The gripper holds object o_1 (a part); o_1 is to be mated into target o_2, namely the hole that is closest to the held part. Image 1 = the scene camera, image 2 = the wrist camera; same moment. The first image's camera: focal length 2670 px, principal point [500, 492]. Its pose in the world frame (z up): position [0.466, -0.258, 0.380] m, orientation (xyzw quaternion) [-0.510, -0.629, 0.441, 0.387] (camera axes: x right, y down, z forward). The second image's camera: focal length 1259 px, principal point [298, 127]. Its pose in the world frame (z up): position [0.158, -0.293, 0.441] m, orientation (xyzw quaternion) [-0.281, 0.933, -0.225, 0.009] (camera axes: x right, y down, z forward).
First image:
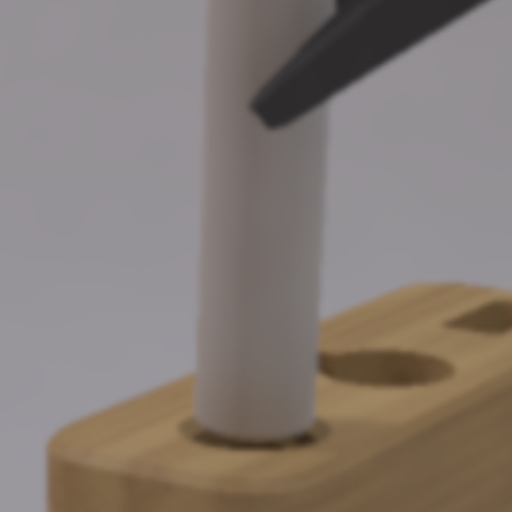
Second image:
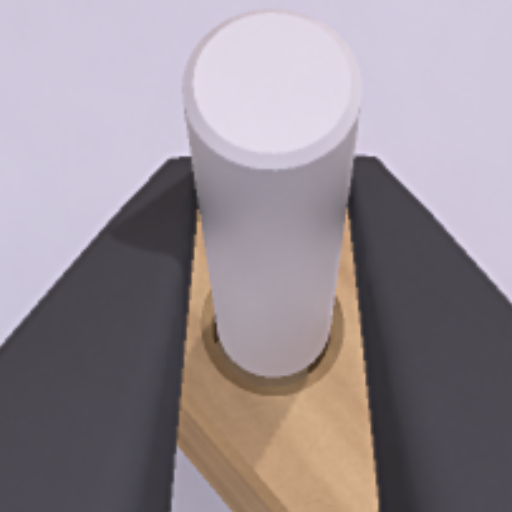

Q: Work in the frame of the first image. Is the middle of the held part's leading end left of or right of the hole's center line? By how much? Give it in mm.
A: 0 mm
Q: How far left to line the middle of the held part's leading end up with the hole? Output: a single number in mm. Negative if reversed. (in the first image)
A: 0
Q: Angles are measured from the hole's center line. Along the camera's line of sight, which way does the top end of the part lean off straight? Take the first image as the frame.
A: Toward the camera
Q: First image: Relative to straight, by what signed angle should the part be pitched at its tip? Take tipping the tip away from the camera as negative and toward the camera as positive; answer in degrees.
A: +5°
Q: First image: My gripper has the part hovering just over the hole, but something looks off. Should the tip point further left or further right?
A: Further right.
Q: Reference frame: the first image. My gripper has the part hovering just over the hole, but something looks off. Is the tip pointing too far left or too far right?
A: Too far left.
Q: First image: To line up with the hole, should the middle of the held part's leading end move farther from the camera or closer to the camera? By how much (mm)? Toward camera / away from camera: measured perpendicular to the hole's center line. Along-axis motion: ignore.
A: 0 mm
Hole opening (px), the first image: [254, 428]
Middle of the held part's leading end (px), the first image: [254, 422]
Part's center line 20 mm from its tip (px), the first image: [260, 264]
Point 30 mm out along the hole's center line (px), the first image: [256, 183]
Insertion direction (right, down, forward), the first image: [-0.04, 0.95, 0.31]
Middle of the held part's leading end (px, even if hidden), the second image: [273, 322]
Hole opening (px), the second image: [273, 324]
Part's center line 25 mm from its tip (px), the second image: [273, 256]
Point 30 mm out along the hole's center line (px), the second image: [299, 243]
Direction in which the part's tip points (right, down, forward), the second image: [-0.02, 0.43, 0.90]
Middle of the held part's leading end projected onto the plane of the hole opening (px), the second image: [273, 324]
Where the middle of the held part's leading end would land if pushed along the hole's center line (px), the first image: [254, 428]
